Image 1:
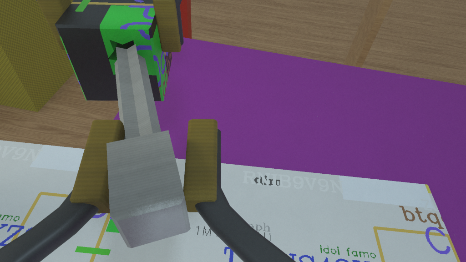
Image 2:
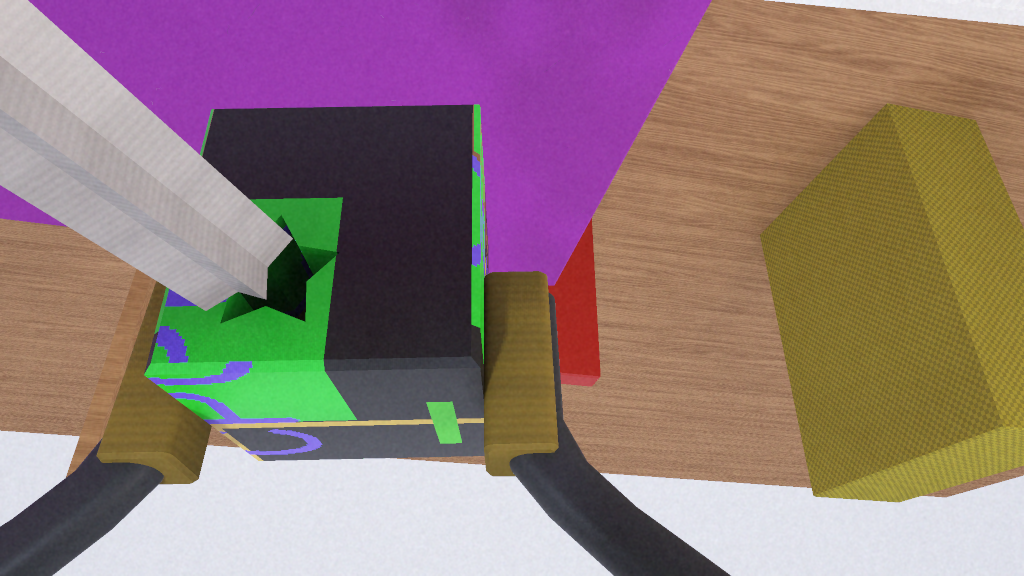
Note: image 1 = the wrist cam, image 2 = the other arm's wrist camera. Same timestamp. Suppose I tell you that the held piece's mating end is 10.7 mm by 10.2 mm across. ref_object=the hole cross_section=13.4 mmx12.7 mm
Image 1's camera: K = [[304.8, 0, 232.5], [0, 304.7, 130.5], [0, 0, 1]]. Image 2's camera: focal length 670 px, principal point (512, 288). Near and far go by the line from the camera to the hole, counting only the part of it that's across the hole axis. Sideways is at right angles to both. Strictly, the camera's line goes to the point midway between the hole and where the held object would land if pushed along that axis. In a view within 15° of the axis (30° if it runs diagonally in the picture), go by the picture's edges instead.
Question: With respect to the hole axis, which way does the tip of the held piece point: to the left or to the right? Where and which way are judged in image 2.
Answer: right
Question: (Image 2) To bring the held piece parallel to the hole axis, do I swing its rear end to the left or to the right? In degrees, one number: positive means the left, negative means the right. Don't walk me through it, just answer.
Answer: -13.7
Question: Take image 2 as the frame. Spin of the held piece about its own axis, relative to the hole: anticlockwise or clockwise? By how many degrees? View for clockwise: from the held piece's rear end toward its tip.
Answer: 1.2 deg anticlockwise
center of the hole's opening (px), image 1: (125, 54)
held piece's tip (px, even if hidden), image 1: (128, 56)
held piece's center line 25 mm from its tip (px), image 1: (135, 99)
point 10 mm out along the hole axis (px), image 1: (118, 70)
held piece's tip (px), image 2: (246, 266)
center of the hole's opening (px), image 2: (271, 272)
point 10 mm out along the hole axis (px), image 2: (235, 215)
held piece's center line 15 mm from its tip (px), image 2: (129, 178)
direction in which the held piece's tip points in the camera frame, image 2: [0.28, 0.44, 0.85]
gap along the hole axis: 0.0019 m
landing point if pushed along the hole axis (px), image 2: (253, 276)
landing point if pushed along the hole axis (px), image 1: (129, 53)
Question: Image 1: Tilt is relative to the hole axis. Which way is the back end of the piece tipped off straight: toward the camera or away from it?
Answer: The back end is tipped toward the camera.
